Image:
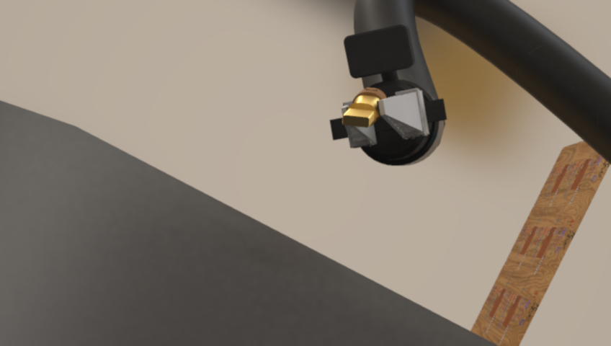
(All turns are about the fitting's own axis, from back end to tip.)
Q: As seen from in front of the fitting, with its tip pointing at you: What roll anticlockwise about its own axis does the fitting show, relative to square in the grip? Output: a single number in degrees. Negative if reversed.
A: -17
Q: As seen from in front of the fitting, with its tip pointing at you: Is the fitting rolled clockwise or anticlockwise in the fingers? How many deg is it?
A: clockwise, 17 degrees
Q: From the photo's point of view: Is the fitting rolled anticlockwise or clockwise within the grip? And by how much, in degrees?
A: clockwise, 17 degrees
